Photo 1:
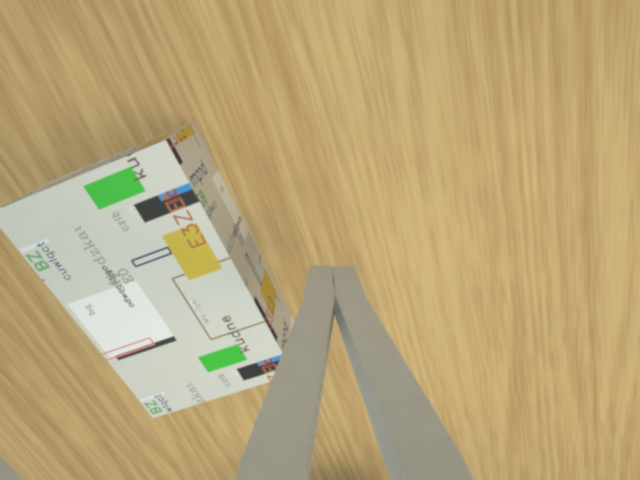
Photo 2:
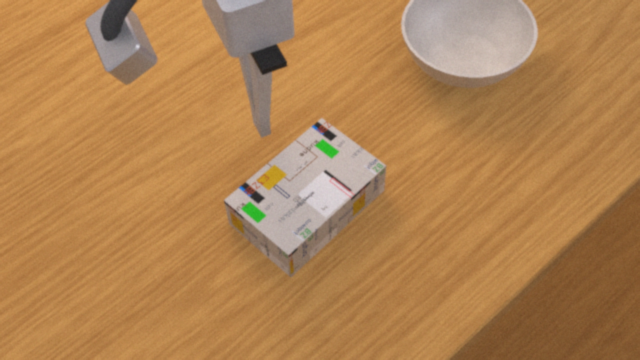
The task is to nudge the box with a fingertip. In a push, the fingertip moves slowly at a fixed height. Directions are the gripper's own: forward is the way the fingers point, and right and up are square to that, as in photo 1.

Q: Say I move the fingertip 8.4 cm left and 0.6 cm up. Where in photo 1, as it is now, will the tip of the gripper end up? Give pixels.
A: [126, 263]

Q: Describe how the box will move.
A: It slides, and turns counterclockwise by about 30° (seen from above).

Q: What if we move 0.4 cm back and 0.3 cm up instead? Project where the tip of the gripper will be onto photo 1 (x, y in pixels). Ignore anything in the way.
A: [332, 272]

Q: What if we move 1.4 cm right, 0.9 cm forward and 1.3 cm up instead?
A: [364, 237]

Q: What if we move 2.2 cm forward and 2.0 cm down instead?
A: [328, 287]

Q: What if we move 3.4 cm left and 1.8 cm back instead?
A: [245, 299]

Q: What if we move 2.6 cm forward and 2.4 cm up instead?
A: [330, 199]
